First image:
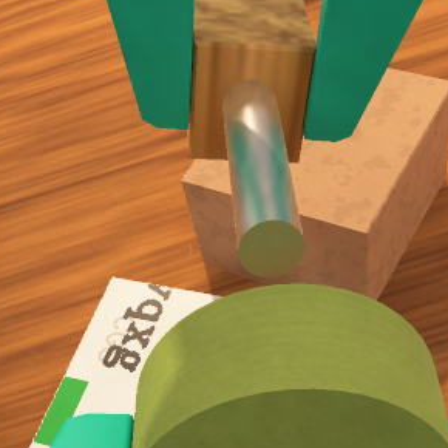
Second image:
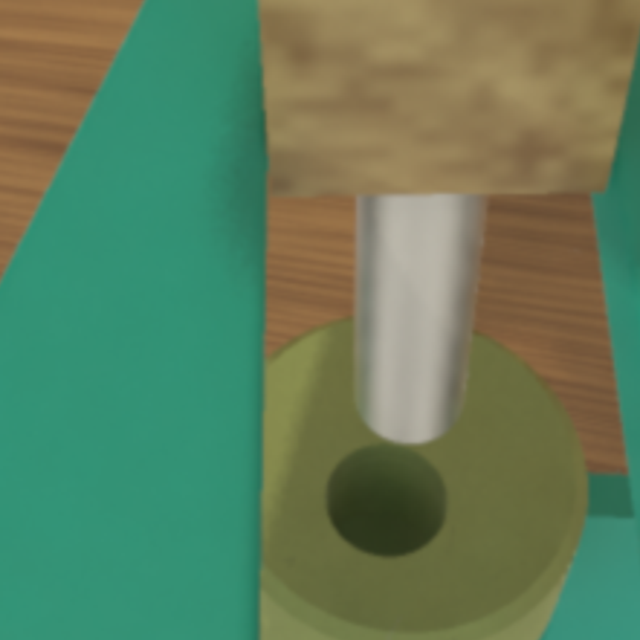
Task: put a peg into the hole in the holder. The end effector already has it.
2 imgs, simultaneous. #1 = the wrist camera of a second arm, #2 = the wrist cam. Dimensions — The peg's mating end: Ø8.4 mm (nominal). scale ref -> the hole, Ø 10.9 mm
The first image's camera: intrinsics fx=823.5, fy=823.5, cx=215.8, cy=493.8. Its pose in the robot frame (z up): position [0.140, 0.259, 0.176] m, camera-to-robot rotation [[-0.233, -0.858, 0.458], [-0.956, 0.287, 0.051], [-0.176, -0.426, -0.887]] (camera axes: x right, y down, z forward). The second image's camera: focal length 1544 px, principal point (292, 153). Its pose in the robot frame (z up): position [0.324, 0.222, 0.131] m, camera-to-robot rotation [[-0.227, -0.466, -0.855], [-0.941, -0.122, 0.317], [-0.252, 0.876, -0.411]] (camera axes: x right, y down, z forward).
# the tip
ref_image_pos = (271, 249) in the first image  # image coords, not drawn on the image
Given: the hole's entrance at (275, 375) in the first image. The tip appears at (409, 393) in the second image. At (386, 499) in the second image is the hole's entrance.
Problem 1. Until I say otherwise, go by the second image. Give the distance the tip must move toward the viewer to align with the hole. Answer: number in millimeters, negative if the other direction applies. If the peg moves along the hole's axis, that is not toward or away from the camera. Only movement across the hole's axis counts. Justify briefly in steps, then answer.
The second image: tip at (409, 393), hole at (386, 499)
The first image: tip at (271, 249), hole at (275, 375)
Let g be the gap along the axis, d the offset away from the second image's camera, and s the offset to the right in the second image
s ≈ 0.6 mm
In the second image it looks 8.1 mm out along the axis: 0.44 g + 0.9 d = 8.1
In the first image it looks 15.6 mm out along the axis: 0.68 g - 0.73 d - 0.01 s = 15.6
Solving: g = 21.4 mm, d = -1.5 mm
Final answer: -1.5

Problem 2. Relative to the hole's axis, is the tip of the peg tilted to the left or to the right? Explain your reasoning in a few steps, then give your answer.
Tip at (409, 393)
30 mm back along its center line: (424, 150)
If it were straight, that would be at (445, 151)
The difference has a component of 21.3 px to the left
At about 16.3 px/mm, that's 21.3 / 16.3 = 1.3 mm
Its rear end leans asin(1.3 / 30) = 2° that way, so its tip points to the right
Final answer: Right

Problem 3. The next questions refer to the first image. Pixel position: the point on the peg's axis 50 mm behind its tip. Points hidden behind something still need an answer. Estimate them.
(244, 69)

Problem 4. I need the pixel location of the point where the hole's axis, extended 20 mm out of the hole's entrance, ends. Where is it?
(267, 266)

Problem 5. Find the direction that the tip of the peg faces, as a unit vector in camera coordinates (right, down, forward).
[0.05, 0.78, -0.63]

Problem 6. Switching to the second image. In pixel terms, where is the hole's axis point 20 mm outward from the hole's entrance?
(402, 385)

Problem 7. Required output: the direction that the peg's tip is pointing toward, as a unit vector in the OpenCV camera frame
[0.03, 0.62, 0.78]

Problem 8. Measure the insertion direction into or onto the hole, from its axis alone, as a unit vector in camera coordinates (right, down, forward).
[-0.02, 0.62, 0.78]

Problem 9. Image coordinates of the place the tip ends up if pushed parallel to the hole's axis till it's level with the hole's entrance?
(390, 514)

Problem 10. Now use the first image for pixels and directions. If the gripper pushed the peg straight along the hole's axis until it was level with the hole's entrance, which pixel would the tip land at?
(280, 365)

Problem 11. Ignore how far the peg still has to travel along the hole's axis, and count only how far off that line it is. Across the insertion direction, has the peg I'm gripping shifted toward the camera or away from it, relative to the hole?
It has shifted toward the camera.

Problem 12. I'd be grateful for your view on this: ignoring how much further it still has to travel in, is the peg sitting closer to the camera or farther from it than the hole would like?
closer
